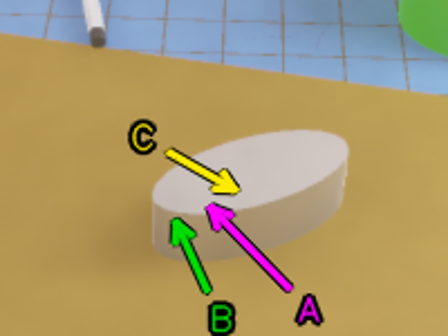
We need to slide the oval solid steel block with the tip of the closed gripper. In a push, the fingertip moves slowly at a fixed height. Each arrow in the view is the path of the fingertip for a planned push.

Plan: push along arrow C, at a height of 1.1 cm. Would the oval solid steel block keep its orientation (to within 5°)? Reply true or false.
true
